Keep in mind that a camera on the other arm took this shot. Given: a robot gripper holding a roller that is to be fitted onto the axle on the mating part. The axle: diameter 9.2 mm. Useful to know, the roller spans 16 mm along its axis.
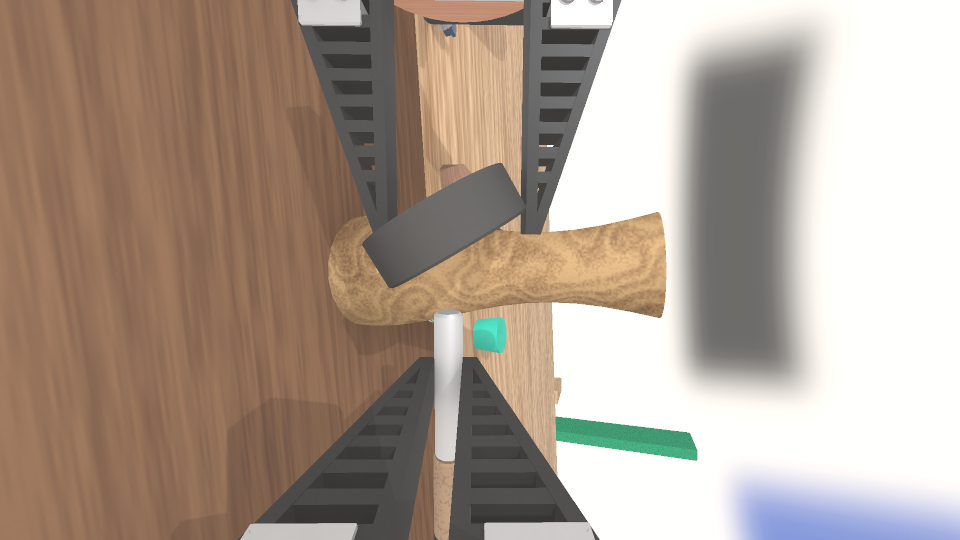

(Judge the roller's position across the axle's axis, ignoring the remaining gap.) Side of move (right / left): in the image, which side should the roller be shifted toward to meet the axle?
Left

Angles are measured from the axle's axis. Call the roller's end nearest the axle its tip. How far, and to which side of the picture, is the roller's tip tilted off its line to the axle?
30.4° to the right

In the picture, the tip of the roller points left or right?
right

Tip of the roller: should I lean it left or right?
Left.

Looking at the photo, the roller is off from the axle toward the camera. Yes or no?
No

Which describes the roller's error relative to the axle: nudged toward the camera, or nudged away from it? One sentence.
It's nudged away from the camera.
